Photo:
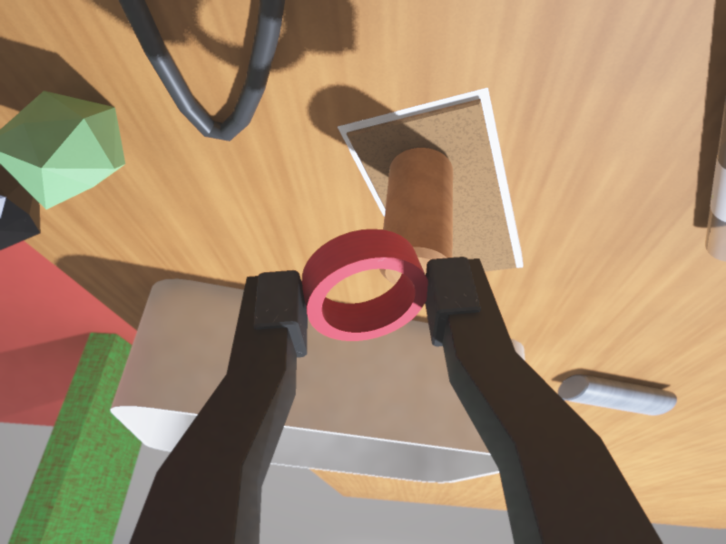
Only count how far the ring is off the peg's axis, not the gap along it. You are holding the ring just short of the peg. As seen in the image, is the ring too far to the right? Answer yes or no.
No
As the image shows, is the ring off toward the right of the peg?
No
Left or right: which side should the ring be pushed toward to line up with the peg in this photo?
right
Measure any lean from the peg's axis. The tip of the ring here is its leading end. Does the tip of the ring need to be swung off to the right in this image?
Yes.
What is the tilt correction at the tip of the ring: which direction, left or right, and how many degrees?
Right, 18.9°
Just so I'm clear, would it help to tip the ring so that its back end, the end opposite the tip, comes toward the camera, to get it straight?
No
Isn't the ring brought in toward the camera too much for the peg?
Yes
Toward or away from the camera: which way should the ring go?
Away from the camera
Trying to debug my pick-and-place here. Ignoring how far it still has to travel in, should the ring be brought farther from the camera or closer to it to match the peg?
Farther
